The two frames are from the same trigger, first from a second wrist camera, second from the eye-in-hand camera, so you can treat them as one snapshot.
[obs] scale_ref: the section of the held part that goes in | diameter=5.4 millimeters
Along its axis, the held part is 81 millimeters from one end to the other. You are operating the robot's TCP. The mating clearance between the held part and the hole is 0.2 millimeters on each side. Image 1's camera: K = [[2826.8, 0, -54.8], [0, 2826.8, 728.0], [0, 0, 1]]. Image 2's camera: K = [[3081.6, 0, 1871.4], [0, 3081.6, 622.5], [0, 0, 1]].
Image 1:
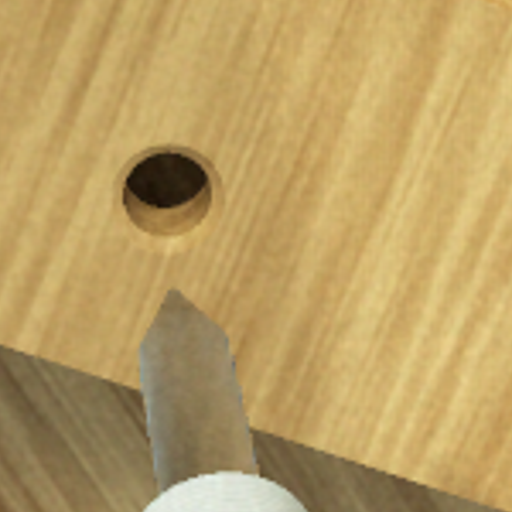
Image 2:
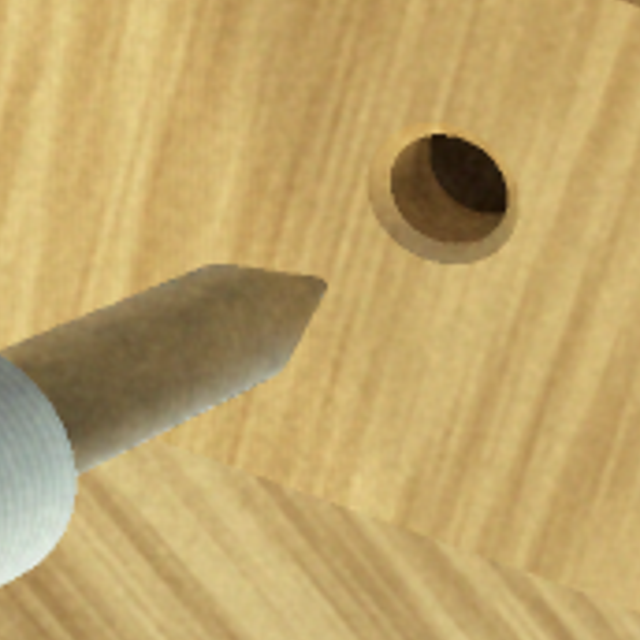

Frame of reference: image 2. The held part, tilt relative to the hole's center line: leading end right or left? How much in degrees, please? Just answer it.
3 degrees right
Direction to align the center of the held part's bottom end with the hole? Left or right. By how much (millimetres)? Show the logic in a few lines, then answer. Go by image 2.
Leading end at [318, 285], hole at [443, 194]
Gap along the axis ≈ 16.3 mm
Pushed straight in, it lands at [442, 191]
Its miss has a component of 1.1 px left
Scale that way ≈ 20.4 px/mm
Offset = 1.1 / 20.4 = 0.1 mm
=> 0.1 mm right
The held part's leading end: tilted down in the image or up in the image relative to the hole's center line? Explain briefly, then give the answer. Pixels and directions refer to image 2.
Leading end at [318, 285]
20 mm back along its center line: [86, 391]
If it were straight, that would be at [125, 432]
The difference has a component of 41.7 px up in the image
At about 24.55 px/mm, that's 41.7 / 24.55 = 1.7 mm
Its back end leans asin(1.7 / 20) = 5° that way, so its leading end points down in the image
=> Down
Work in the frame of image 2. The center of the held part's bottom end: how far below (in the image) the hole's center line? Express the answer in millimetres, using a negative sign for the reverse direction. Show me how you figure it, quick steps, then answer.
Leading end at [318, 285], hole at [443, 194]
Gap along the axis ≈ 16.3 mm
Pushed straight in, it lands at [442, 191]
Its miss has a component of 2.5 px up in the image
Scale that way ≈ 19.62 px/mm
Offset = 2.5 / 19.62 = 0.1 mm
=> -0.1
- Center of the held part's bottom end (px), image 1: [173, 294]
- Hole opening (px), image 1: [167, 199]
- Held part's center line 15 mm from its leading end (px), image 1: [195, 414]
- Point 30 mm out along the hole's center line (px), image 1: [176, 383]
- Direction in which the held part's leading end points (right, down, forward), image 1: [-0.02, -0.57, 0.82]
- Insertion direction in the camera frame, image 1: [0.05, -0.50, 0.86]
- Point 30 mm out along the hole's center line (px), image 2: [193, 384]
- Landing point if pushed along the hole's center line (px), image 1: [168, 201]
